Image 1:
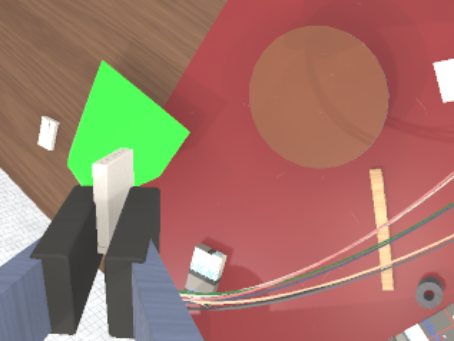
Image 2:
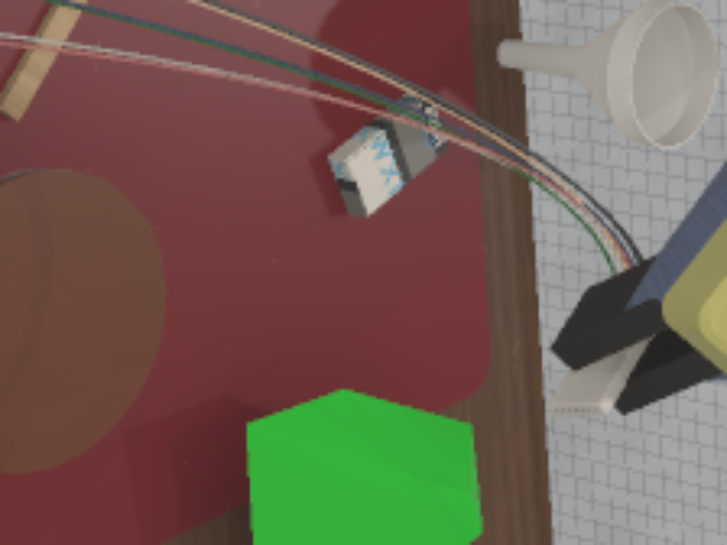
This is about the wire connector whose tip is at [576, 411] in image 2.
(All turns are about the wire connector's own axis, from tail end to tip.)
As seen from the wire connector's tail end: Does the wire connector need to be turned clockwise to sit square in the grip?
yes
